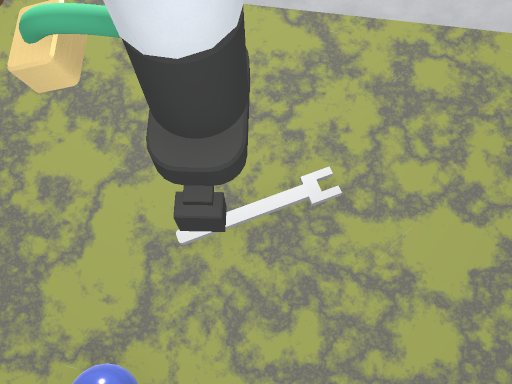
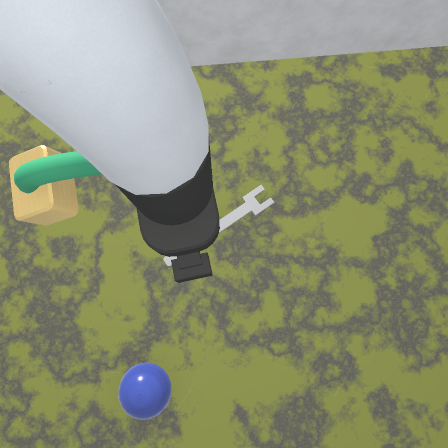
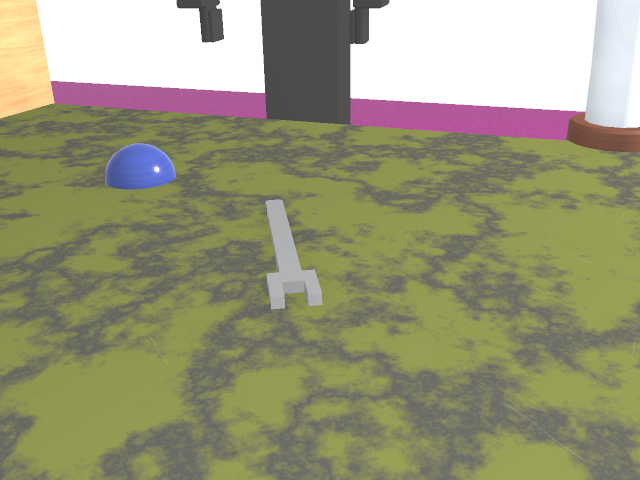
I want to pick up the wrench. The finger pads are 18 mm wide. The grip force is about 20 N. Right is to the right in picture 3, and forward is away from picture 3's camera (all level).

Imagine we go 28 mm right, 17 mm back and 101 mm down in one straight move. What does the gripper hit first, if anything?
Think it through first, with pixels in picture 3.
Path of the gripper's tip: (284, 41) to (330, 201)
Height above the table: 131 mm to 29 mm
Nothing is in the way.
Answer: Nothing
